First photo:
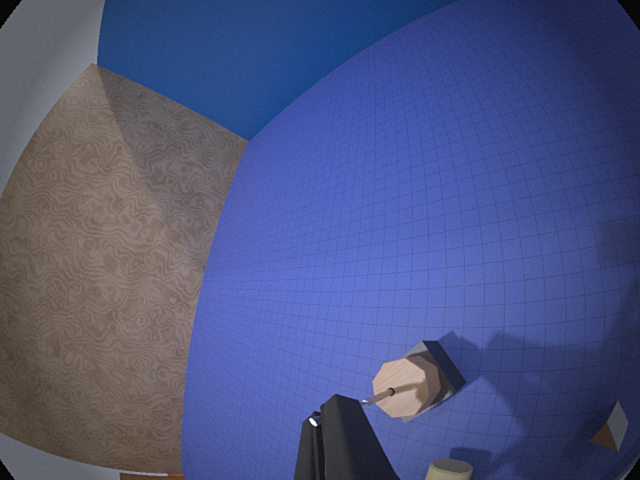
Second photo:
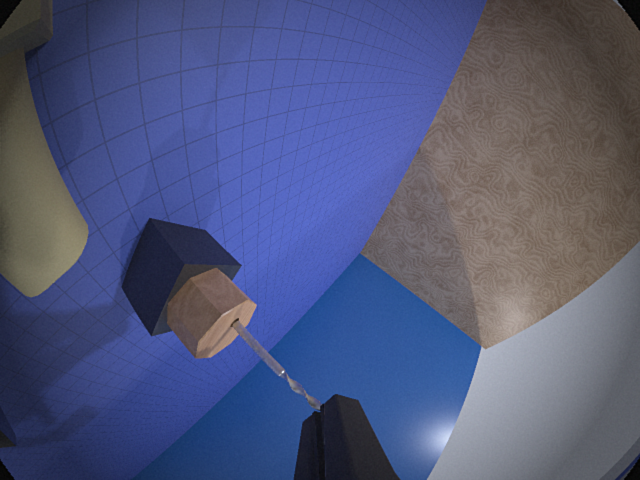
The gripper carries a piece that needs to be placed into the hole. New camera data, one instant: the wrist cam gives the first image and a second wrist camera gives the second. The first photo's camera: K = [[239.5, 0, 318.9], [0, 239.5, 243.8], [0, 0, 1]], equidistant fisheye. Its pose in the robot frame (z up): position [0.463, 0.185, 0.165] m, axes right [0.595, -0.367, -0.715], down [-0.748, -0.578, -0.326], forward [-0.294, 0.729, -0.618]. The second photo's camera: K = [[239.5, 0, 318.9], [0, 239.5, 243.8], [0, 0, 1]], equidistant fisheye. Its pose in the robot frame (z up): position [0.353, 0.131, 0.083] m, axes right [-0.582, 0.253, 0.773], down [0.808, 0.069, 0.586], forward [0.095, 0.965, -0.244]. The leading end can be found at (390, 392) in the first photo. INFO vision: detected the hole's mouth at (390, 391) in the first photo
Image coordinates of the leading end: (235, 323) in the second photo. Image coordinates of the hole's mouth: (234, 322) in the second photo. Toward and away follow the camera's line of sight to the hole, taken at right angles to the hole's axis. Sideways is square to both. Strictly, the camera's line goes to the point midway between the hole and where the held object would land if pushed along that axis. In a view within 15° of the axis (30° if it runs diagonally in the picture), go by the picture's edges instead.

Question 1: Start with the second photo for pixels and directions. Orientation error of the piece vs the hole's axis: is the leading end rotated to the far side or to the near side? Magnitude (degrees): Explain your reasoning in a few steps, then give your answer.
If it were straight, the piece would be seen about 73° from end-on
It's seen about 70° from end-on
Its tail end leans 73 - 70 = 3° to the near side, so its leading end points to the far side
=> far side, 3°
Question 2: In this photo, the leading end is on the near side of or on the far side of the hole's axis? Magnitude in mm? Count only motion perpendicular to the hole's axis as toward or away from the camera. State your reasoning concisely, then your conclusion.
The second photo: leading end at (235, 323), hole at (234, 322)
The first photo: leading end at (390, 392), hole at (390, 391)
Let g be the gap along the axis, d the offset away from the second photo's camera, and s the offset downward in the second photo
s ≈ 0.0 mm
In the second photo it looks 0.3 mm out along the axis: 0.96 g + 0.29 d = 0.3
In the first photo it looks 0.0 mm across the axis (down is positive): -0.95 d + 0.32 s = 0.0
Solving: g = 0.3 mm, d = 0.0 mm
=> 0.0 mm
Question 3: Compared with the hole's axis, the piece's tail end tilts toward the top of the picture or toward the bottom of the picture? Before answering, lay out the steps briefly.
Leading end at (235, 323)
30 mm back along its center line: (293, 384)
If it were straight, that would be at (298, 379)
The difference has a component of 6.5 px toward the bottom of the picture
At about 2.85 px/mm, that's 6.5 / 2.85 = 2.3 mm
Its tail end leans asin(2.3 / 30) = 4° that way, so its leading end points toward the top of the picture
=> down
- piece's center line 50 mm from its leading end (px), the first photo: (323, 419)
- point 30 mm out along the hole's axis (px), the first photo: (352, 402)
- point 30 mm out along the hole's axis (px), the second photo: (297, 379)
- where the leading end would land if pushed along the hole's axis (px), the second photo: (234, 322)
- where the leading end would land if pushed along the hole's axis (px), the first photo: (390, 391)
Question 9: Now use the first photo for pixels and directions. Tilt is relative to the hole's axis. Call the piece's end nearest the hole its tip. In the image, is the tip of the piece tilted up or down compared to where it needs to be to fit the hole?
up
